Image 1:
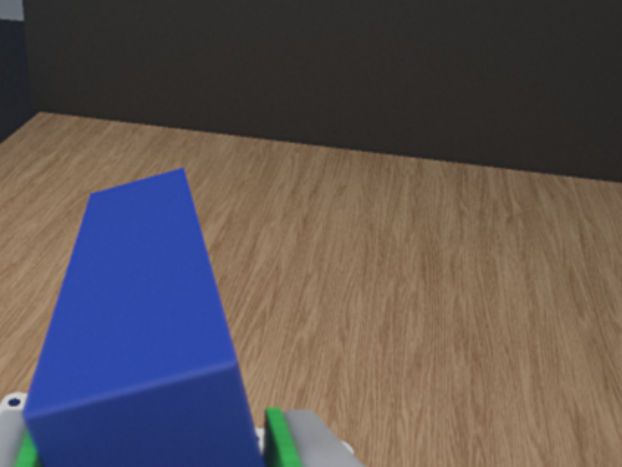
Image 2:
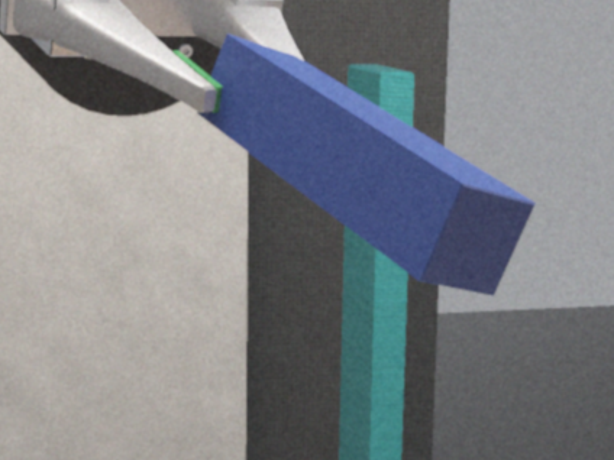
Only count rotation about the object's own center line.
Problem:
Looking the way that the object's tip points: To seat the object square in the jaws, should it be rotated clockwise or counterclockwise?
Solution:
clockwise
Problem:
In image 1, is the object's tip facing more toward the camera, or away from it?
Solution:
away
